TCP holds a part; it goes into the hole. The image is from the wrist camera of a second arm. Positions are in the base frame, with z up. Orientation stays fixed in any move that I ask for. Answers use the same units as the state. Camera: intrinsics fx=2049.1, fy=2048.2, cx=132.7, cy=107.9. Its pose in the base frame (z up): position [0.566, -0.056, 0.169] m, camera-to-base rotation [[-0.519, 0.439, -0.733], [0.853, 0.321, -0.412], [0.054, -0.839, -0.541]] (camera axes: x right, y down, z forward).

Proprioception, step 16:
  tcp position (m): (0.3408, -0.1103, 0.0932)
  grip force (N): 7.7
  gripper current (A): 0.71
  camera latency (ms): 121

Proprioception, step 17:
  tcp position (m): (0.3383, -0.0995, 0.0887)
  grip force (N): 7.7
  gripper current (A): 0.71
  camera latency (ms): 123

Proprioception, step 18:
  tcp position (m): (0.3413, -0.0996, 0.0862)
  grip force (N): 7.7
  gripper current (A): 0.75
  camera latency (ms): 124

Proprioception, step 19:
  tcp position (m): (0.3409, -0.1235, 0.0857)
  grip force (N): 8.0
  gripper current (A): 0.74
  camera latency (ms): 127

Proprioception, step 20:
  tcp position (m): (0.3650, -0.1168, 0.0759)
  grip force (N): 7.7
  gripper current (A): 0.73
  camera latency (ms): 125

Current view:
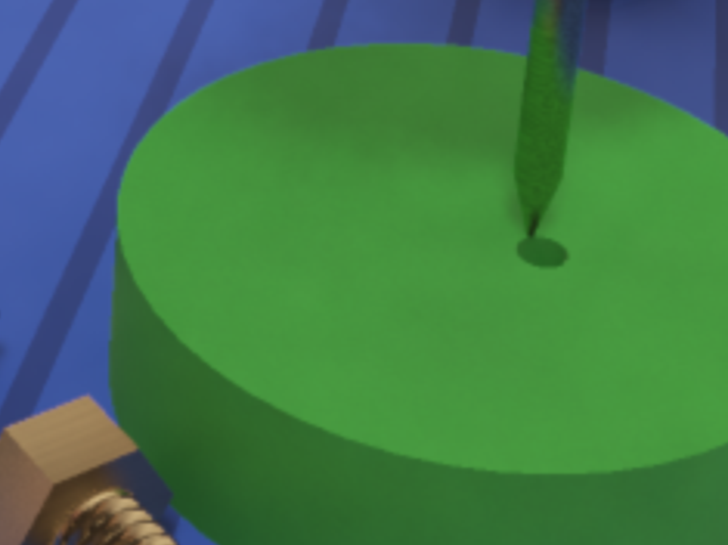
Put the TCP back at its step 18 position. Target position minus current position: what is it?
(-0.0237, 0.0172, 0.0103)
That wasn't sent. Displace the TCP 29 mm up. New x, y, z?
(0.3650, -0.1168, 0.1049)
